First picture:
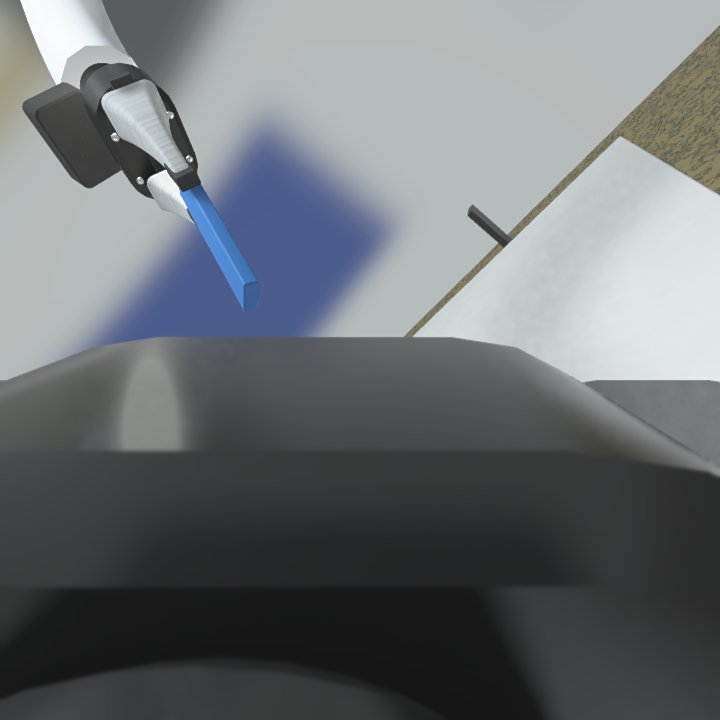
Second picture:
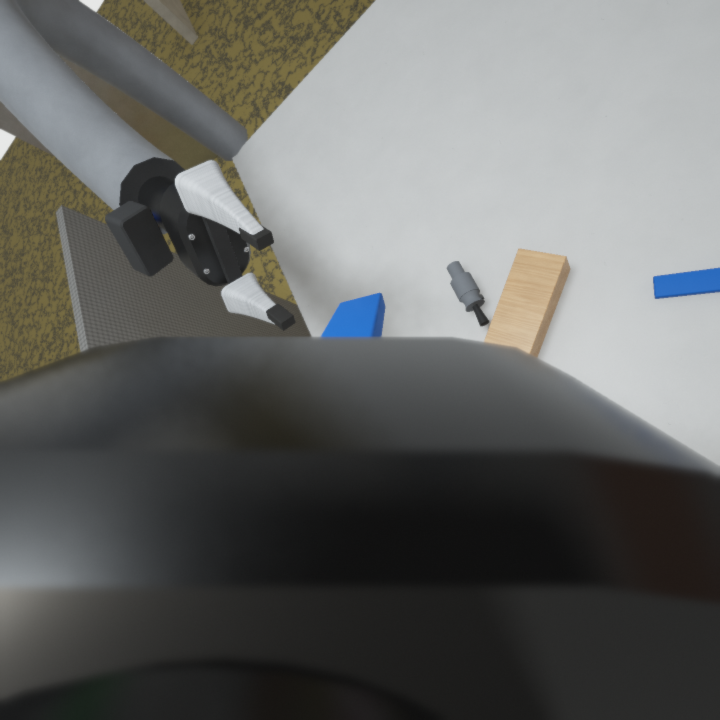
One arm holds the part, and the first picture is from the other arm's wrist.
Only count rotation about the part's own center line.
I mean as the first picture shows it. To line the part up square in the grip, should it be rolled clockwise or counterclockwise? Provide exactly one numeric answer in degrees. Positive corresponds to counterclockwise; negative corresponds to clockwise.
+16
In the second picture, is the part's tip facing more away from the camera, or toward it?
away
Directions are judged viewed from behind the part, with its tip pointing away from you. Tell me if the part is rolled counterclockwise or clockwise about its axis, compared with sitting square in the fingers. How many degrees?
counterclockwise, 16°
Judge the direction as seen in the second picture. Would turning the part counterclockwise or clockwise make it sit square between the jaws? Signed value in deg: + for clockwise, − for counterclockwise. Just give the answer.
+16
